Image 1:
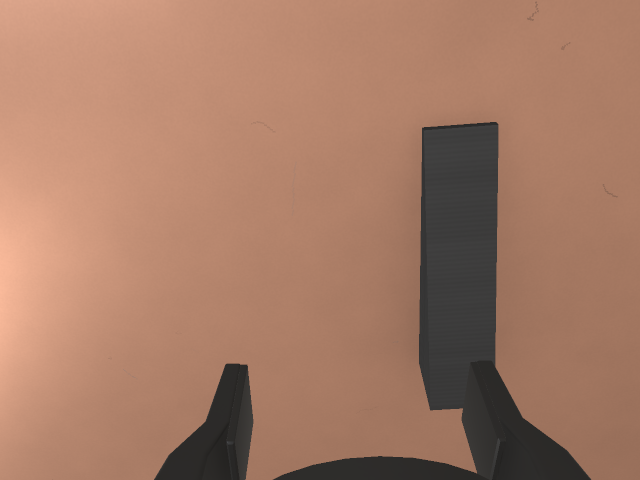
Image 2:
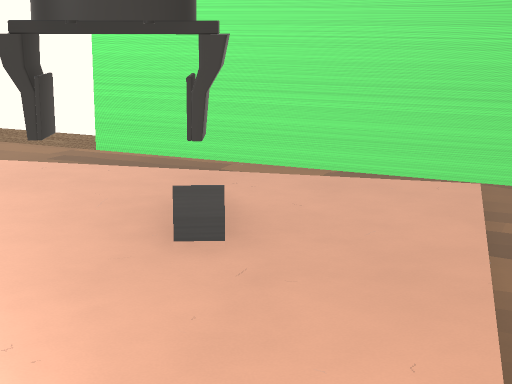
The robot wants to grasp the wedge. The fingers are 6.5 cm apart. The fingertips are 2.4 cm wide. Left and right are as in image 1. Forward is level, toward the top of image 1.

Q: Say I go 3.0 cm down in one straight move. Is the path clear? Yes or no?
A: No
